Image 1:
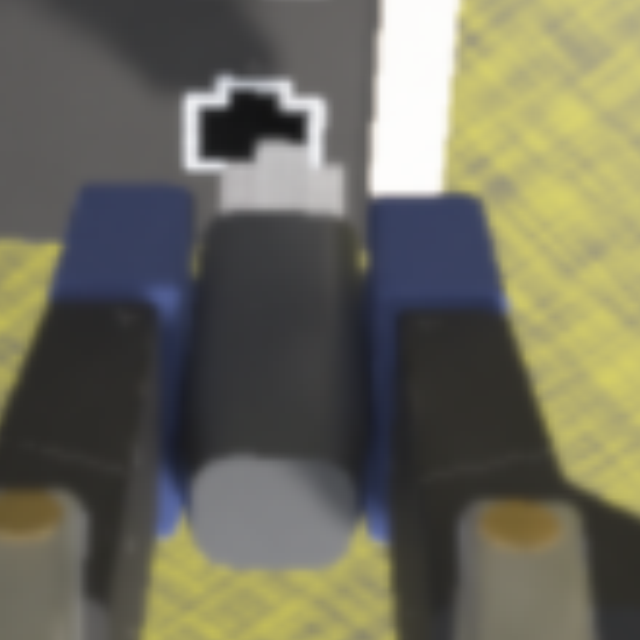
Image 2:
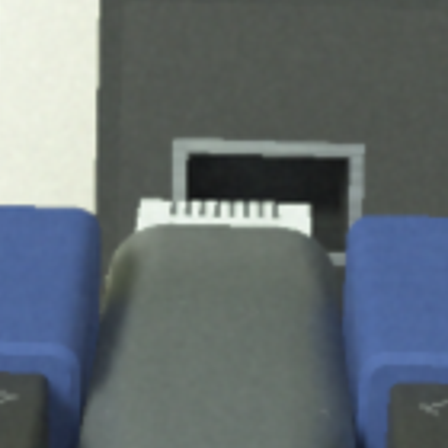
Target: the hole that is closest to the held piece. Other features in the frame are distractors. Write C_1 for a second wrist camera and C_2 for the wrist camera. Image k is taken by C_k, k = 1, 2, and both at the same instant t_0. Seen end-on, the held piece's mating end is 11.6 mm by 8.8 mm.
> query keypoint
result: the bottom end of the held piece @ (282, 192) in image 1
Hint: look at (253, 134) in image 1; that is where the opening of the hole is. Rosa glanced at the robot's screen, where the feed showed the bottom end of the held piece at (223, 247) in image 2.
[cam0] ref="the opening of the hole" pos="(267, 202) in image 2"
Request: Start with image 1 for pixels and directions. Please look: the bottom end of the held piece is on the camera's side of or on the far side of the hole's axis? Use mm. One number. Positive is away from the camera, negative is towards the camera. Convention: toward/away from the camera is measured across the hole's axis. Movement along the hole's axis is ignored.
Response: -2
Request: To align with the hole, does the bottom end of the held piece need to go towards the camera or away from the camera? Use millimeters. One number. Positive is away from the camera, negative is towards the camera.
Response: 2
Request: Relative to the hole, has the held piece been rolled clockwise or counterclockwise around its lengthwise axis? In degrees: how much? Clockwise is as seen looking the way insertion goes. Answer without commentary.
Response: 0 deg
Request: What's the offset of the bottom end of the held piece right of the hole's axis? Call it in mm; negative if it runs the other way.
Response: 3
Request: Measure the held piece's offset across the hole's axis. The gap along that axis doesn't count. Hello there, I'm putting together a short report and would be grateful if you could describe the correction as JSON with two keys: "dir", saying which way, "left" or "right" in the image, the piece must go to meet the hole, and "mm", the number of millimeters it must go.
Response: {"dir": "left", "mm": 3}
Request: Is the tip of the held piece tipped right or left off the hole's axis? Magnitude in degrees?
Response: 0 deg
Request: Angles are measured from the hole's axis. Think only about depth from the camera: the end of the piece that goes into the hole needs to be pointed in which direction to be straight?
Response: Toward the camera
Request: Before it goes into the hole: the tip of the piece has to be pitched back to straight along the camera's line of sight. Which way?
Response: Toward the lens
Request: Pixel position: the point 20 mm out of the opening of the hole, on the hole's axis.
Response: (248, 251)
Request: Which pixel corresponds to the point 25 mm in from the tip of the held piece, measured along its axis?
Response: (278, 324)
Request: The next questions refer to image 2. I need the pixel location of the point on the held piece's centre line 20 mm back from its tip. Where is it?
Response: (220, 341)
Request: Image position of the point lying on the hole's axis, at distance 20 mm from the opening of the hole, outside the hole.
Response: (269, 240)
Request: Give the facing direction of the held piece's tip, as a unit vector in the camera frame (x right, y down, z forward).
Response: [-0.03, -0.27, 0.96]
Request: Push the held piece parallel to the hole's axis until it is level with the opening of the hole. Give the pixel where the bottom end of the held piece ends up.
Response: (224, 223)
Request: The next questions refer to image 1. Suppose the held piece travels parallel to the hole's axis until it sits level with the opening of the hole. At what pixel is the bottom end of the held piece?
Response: (283, 122)
